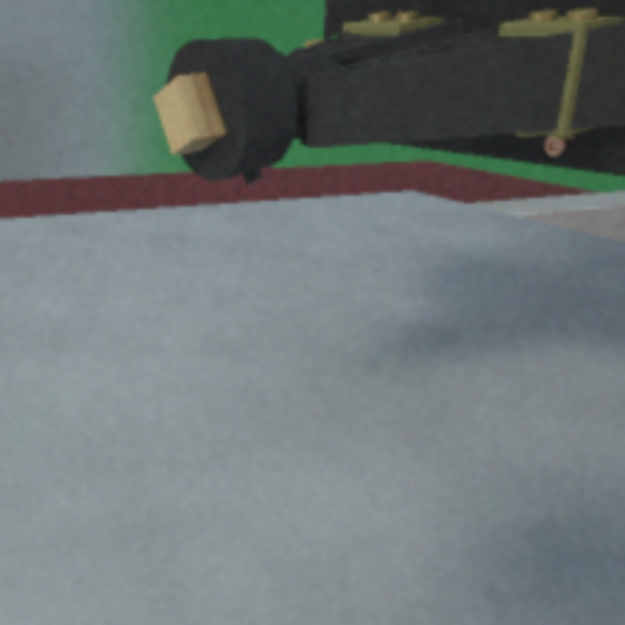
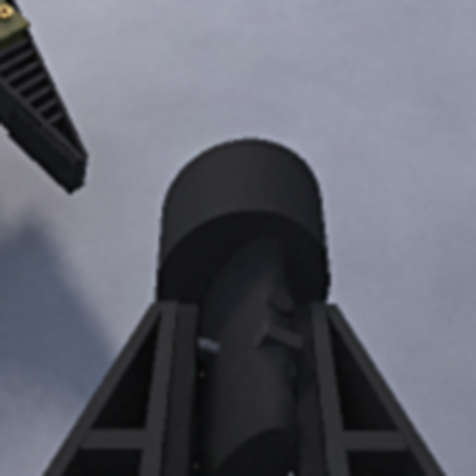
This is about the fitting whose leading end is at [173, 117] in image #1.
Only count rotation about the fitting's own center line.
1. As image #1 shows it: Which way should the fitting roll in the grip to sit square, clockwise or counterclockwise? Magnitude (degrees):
Clockwise, 28°
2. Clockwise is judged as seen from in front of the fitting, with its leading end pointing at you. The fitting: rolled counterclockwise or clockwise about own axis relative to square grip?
Counterclockwise
